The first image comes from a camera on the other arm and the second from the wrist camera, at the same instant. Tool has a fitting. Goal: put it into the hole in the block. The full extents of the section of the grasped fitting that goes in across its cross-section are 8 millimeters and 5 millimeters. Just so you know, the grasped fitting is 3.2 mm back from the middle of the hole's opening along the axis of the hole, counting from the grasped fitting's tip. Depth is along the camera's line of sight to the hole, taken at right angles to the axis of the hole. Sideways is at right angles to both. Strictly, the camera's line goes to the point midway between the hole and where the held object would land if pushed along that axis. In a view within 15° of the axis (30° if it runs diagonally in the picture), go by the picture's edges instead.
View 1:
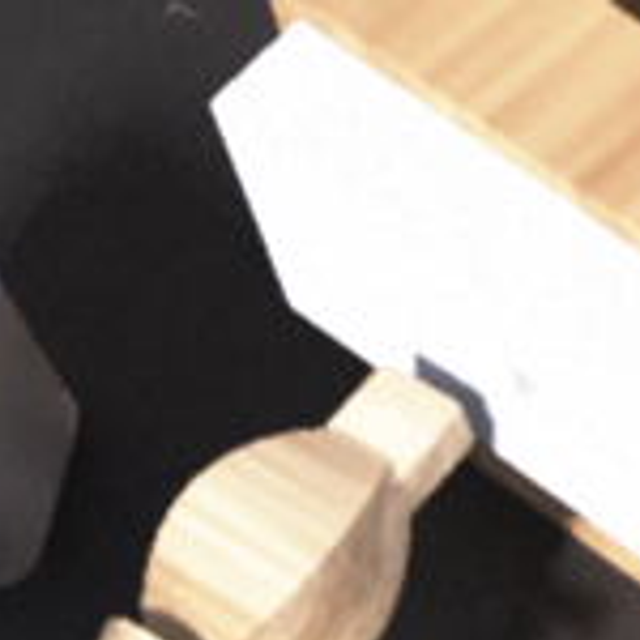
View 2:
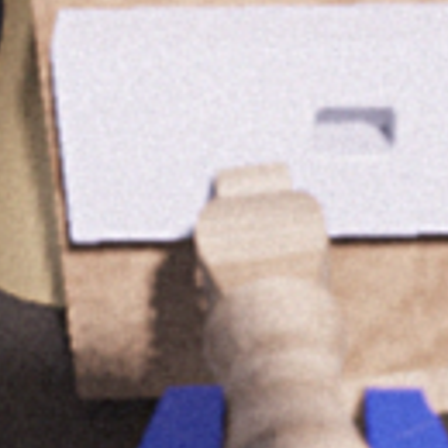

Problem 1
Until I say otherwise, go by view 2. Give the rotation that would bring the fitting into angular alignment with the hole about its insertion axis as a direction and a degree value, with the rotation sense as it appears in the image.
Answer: clockwise 4.9 deg
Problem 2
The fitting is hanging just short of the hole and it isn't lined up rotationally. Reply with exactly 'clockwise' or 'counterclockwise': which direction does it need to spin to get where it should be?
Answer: clockwise
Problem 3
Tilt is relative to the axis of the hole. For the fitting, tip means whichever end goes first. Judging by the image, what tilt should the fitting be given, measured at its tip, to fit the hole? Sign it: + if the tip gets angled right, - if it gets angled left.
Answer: 3.1°
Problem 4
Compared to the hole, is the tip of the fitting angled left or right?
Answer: Left.
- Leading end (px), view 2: (253, 183)
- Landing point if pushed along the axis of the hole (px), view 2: (253, 169)
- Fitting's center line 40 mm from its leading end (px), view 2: (286, 409)
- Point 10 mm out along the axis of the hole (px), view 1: (470, 511)
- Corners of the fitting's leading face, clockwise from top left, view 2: (214, 167), (288, 158), (292, 198), (219, 207)
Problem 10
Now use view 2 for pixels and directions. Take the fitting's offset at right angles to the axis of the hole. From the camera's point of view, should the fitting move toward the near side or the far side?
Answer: Toward the near side.
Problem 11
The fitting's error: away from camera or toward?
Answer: Away from the camera.
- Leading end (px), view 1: (429, 401)
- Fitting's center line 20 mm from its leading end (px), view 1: (264, 589)
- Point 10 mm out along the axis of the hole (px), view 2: (362, 178)
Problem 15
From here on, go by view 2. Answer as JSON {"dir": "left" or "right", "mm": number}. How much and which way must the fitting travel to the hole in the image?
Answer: {"dir": "right", "mm": 11.4}
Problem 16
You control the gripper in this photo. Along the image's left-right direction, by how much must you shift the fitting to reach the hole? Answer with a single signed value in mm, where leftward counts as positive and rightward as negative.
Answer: -11.4 mm
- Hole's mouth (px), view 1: (558, 419)
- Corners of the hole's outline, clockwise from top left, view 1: (507, 364), (599, 428), (607, 473), (519, 411)
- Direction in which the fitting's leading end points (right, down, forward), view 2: [-0.10, -0.61, 0.79]
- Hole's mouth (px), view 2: (355, 133)
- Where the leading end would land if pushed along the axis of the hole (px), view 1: (456, 373)
